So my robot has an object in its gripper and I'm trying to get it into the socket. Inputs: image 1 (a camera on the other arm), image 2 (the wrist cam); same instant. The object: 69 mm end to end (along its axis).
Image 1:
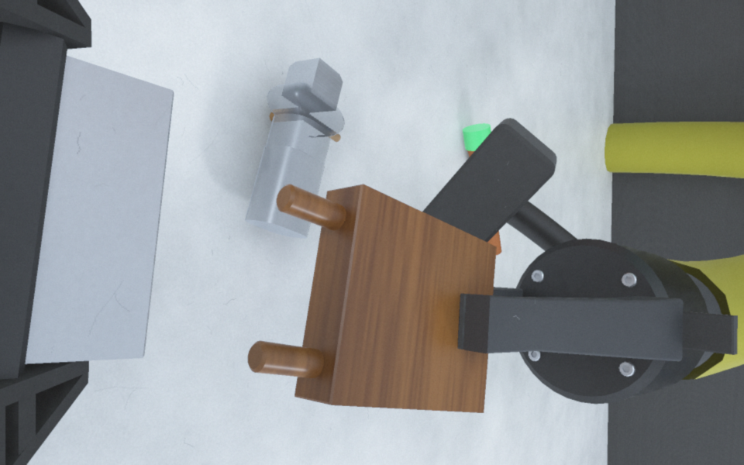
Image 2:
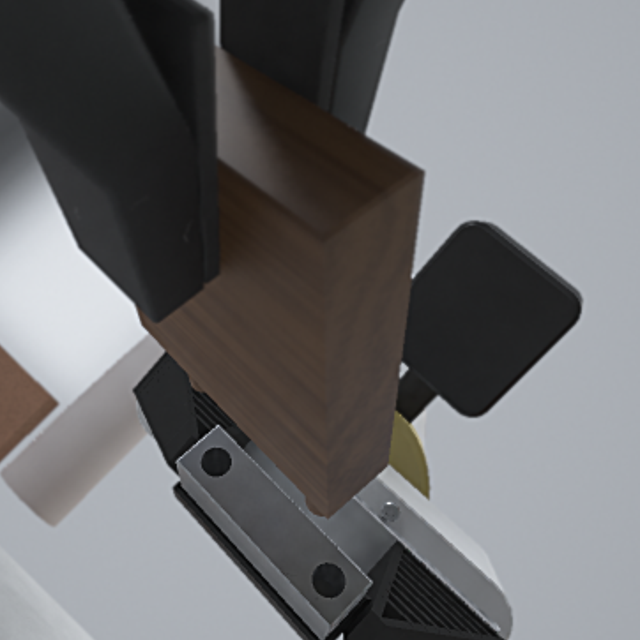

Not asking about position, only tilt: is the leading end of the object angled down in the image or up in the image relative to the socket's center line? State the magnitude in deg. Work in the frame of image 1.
8° up
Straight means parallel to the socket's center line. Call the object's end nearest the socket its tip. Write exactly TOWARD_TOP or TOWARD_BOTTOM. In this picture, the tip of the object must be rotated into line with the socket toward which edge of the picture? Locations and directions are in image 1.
TOWARD_BOTTOM
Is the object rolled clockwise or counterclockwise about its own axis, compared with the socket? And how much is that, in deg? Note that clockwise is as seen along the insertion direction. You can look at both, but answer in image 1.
3° clockwise
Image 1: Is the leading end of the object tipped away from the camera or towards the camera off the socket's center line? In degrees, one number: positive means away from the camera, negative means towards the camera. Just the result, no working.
+1
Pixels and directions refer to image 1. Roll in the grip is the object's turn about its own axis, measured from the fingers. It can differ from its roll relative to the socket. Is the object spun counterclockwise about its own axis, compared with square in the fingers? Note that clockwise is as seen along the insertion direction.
No
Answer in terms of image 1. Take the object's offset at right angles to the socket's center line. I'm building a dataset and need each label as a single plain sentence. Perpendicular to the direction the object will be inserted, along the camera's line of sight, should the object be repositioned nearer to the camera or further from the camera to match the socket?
It should be repositioned further from the camera.
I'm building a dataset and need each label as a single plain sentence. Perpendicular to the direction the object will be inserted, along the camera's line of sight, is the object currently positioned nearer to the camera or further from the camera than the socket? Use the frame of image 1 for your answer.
It is positioned nearer to the camera.
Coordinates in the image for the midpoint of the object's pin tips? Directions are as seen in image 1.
(269, 273)
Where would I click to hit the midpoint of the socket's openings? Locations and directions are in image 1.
(145, 222)
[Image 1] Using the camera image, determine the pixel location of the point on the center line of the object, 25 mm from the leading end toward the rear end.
(362, 297)
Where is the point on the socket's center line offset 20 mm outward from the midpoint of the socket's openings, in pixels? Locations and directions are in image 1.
(251, 236)
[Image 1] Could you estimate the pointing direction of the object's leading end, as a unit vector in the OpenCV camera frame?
[-0.68, -0.26, -0.69]
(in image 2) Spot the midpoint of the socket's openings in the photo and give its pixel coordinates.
(269, 518)
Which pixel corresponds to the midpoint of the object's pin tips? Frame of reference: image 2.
(260, 436)
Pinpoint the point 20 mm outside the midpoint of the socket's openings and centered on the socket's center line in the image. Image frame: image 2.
(273, 484)
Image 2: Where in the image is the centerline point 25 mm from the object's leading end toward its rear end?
(247, 352)
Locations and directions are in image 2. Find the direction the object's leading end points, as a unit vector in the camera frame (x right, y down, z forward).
[0.11, 0.64, 0.76]
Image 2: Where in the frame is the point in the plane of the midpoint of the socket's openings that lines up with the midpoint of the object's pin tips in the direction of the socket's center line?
(258, 480)
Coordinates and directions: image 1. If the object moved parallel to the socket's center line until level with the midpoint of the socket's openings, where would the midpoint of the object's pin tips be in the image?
(149, 264)
